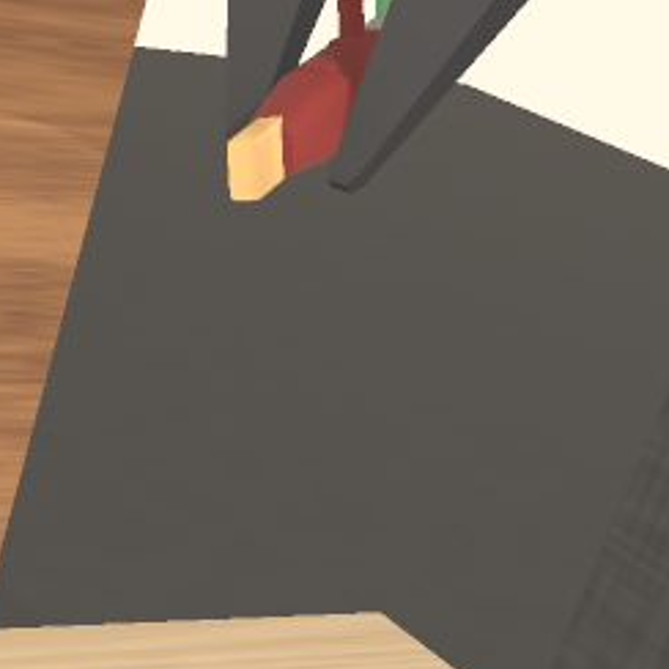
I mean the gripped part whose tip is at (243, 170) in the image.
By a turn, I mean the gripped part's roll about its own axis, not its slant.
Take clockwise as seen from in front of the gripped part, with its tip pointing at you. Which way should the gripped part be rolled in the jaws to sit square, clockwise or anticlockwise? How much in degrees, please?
19 degrees clockwise
